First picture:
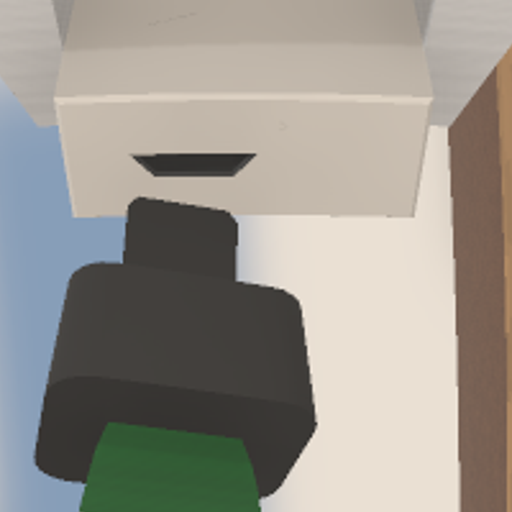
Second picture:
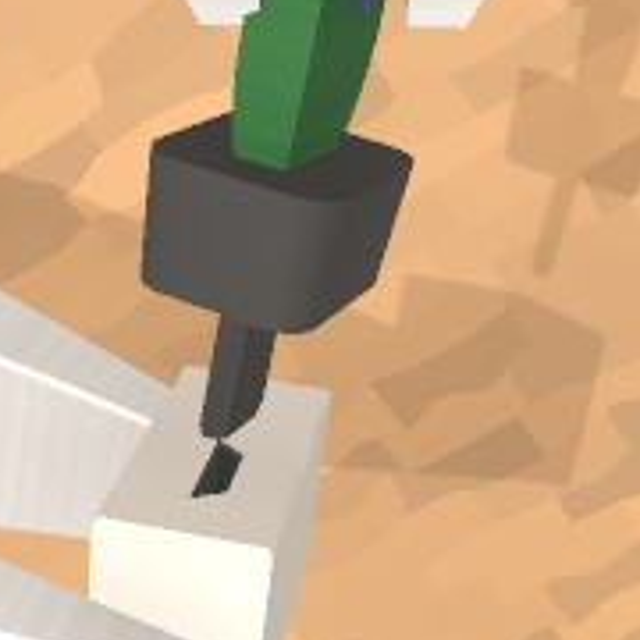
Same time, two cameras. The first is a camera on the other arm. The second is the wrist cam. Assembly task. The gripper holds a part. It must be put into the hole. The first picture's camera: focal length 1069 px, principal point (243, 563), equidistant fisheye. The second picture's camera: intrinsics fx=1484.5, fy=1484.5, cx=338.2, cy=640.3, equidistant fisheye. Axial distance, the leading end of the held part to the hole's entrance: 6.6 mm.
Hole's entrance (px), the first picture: (194, 165)
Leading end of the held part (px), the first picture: (181, 209)
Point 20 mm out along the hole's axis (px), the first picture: (188, 287)
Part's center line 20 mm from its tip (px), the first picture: (174, 349)
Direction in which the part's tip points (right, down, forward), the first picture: [0.00, -0.92, 0.40]
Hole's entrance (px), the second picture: (220, 470)
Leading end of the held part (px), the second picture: (233, 423)
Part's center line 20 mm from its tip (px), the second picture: (266, 254)
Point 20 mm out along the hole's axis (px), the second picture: (239, 304)
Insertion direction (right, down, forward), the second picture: [-0.14, 0.82, 0.56]
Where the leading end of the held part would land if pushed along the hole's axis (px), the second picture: (226, 477)
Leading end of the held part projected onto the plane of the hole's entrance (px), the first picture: (183, 171)

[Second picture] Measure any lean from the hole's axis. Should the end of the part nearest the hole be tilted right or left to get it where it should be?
right

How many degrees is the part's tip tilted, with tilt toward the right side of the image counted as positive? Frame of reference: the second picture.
-4°

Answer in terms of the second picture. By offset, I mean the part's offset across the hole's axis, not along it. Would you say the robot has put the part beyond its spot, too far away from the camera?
No

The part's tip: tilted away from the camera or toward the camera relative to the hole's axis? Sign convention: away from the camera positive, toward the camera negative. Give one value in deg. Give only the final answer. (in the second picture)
1

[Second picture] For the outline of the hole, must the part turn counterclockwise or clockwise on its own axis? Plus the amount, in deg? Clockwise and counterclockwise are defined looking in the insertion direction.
Counterclockwise, 15°

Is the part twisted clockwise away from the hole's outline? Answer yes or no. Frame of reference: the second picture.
Yes
